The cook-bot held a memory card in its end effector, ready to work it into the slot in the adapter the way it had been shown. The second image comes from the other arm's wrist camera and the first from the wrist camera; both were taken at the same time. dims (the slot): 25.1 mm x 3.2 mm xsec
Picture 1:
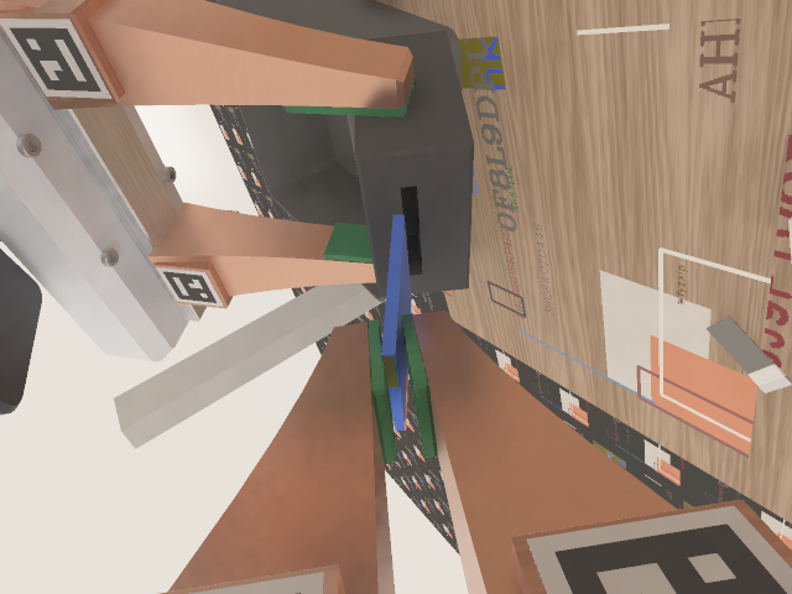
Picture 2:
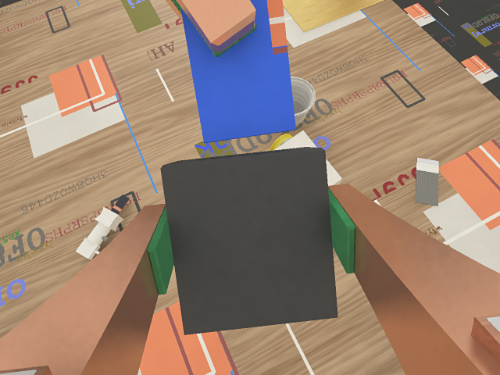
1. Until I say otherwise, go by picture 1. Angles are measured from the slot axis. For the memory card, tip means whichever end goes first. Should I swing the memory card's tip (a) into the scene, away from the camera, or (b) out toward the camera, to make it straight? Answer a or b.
b

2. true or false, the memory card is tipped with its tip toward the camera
false

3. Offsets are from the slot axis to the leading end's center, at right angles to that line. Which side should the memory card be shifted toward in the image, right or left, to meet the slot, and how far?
Right, 2.4 mm

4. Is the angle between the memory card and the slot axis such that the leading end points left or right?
Right

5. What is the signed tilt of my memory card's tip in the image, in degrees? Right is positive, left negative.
6°

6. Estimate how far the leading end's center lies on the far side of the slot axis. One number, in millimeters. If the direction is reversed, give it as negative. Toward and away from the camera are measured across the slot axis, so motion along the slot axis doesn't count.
2.2

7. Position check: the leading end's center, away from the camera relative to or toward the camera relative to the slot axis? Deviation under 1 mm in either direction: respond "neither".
Away
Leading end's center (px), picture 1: (403, 259)
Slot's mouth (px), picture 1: (412, 234)
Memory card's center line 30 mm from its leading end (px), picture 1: (395, 386)
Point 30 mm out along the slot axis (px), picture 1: (425, 357)
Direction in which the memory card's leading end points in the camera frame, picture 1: [0.05, -0.75, 0.65]
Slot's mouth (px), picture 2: (243, 154)
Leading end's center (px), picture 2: (249, 136)
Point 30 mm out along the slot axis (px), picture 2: (230, 38)
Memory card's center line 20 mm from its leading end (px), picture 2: (238, 55)
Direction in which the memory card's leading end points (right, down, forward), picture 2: [0.14, 0.96, 0.24]
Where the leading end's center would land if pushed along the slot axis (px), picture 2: (251, 154)
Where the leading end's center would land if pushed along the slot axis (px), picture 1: (401, 243)

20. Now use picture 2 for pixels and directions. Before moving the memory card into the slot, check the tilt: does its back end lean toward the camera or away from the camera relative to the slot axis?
Toward

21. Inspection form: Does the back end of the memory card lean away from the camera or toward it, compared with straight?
The back end leans 6° toward the camera.
